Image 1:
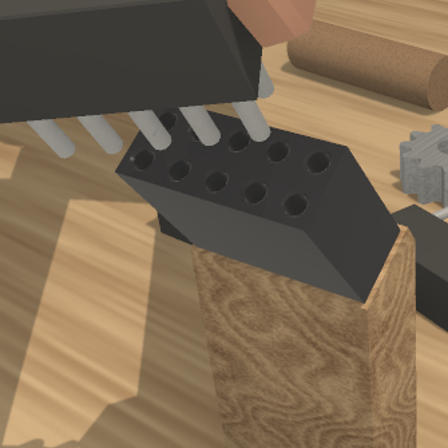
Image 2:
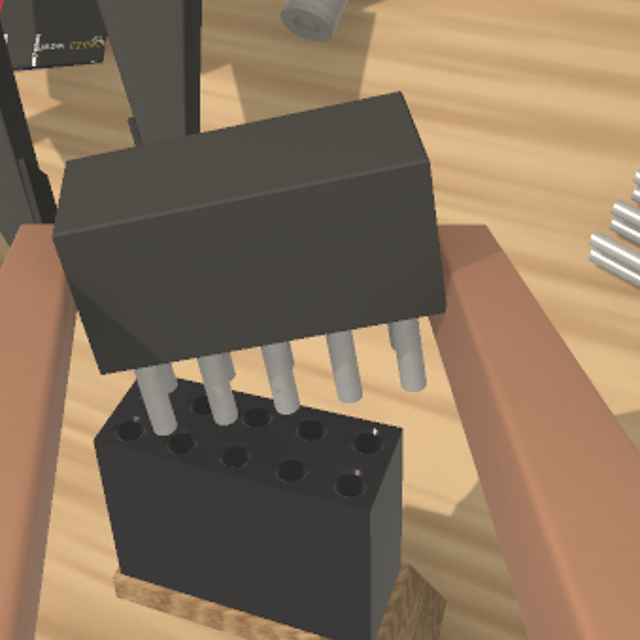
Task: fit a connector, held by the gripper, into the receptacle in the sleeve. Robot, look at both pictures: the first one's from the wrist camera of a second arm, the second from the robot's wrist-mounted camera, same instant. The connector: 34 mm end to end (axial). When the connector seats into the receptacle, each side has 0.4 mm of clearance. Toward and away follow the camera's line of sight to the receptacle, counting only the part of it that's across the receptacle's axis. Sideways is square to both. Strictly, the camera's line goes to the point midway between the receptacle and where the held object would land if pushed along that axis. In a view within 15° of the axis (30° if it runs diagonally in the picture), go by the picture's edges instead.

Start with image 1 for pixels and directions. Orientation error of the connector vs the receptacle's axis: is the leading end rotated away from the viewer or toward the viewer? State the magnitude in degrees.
5 degrees away

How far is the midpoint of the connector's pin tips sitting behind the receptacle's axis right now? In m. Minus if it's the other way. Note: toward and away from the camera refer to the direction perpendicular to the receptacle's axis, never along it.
0.005

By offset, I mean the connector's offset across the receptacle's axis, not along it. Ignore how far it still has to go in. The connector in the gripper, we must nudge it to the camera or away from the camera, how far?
To the camera, 5 mm.

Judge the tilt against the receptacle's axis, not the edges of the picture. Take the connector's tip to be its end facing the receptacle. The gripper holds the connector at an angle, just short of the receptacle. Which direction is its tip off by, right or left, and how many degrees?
Left, 5 degrees

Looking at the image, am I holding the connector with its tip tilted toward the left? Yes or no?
Yes

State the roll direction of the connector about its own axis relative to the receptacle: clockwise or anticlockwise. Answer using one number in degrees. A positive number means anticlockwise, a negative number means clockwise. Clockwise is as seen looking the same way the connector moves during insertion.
25

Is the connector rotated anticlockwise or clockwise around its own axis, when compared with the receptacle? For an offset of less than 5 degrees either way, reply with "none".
Anticlockwise
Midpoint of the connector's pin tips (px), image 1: [165, 120]
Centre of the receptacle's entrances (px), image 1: [226, 159]
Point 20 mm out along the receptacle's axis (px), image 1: [162, 86]
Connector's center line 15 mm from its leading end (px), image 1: [121, 59]
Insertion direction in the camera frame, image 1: [0.27, 0.39, 0.88]
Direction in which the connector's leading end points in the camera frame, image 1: [0.15, 0.40, 0.91]
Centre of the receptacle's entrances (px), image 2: [245, 434]
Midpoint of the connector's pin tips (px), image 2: [285, 385]
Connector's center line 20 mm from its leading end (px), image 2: [256, 260]
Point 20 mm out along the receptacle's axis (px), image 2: [234, 318]
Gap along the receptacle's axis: 0.010 m
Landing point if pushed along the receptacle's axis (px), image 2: [288, 441]
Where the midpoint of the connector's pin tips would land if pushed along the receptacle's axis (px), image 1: [196, 154]
